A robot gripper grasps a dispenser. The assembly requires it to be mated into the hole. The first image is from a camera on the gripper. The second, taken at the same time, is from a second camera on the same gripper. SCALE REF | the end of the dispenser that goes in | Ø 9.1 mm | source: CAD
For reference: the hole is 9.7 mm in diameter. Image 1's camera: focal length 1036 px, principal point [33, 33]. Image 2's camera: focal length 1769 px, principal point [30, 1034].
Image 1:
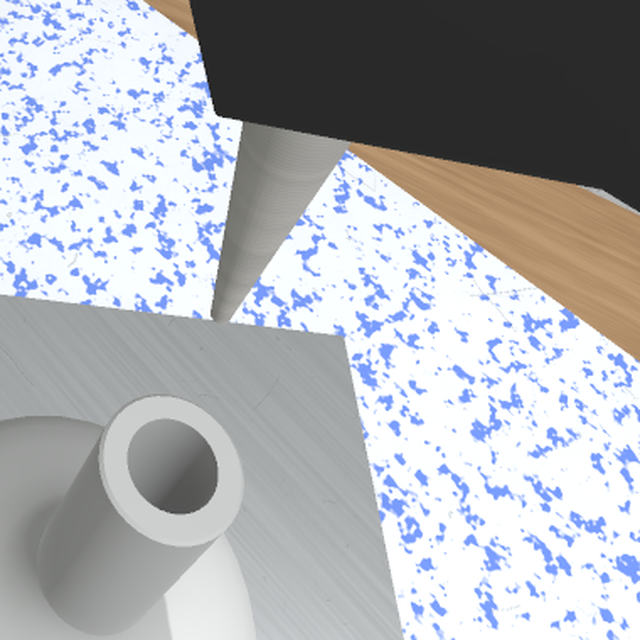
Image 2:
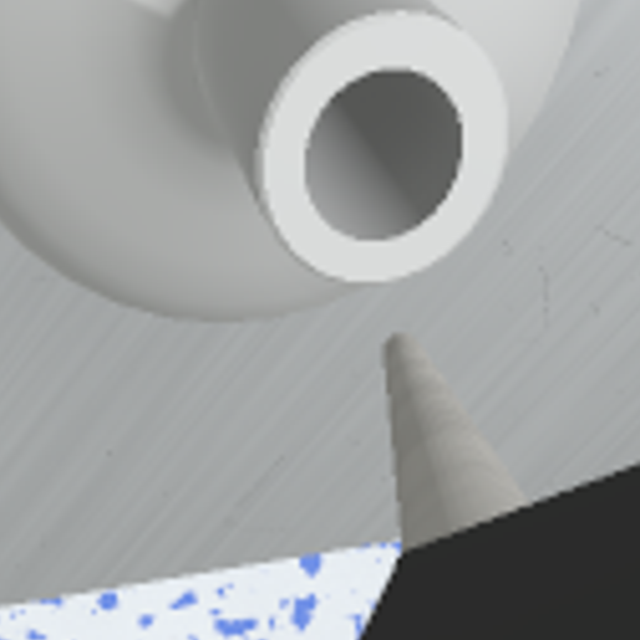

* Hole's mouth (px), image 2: [383, 157]
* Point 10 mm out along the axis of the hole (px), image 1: [202, 425]
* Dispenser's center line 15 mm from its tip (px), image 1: [261, 213]
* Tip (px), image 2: [400, 348]
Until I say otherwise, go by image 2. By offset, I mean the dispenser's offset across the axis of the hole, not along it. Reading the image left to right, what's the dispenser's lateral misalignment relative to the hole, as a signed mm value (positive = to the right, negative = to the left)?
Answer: -3.5 mm
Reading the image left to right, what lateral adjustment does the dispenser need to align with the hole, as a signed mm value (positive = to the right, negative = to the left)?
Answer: +3.5 mm
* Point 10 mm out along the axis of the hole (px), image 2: [418, 206]
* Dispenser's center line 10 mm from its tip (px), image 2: [435, 446]
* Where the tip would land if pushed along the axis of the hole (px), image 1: [148, 425]
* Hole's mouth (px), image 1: [172, 465]
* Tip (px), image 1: [220, 315]
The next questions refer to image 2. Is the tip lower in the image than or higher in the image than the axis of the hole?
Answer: Lower
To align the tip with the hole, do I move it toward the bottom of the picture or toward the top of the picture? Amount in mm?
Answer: 3.0 mm up
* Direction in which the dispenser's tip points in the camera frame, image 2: [-0.02, -0.73, 0.68]
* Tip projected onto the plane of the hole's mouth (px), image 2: [320, 210]
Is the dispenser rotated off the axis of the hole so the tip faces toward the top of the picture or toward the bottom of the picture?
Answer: Up
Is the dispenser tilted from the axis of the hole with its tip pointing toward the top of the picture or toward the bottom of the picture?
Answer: Up
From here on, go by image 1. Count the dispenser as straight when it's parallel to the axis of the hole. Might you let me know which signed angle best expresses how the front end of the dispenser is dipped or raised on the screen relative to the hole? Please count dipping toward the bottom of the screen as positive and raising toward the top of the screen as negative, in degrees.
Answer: +3°
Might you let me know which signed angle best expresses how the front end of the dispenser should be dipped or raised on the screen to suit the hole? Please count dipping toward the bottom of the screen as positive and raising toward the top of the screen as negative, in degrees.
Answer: -3°
